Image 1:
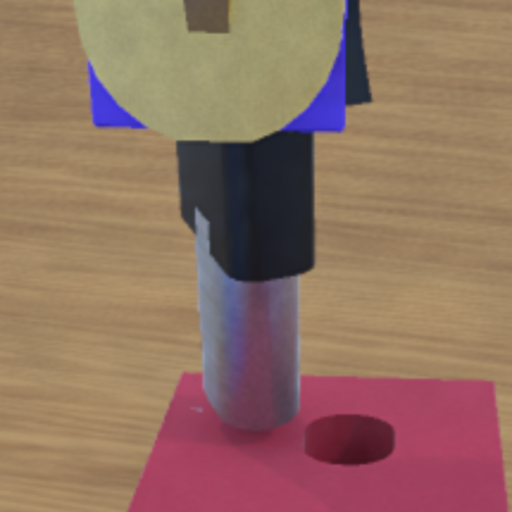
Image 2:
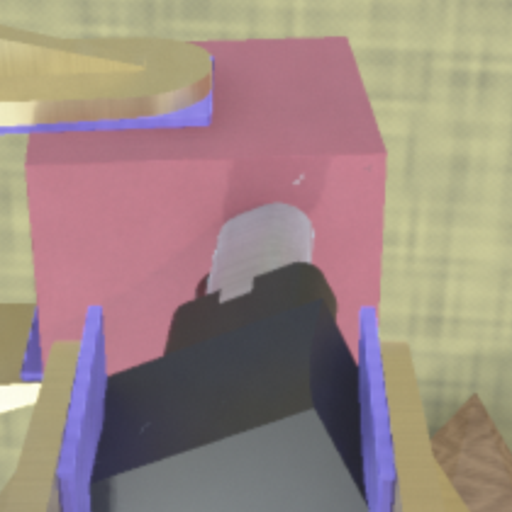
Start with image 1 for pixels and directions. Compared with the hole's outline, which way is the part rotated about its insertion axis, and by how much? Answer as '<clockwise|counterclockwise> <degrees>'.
counterclockwise 25
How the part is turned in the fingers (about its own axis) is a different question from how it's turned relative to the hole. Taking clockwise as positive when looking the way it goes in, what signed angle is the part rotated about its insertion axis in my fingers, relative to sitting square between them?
-25°
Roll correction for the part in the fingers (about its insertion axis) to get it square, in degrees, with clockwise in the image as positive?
25°
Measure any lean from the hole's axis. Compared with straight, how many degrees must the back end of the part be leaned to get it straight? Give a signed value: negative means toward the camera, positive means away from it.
+9°
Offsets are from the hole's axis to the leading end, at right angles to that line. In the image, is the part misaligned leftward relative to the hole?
Yes
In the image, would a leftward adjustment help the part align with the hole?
No
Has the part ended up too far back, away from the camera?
Yes
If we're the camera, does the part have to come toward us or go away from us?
toward us
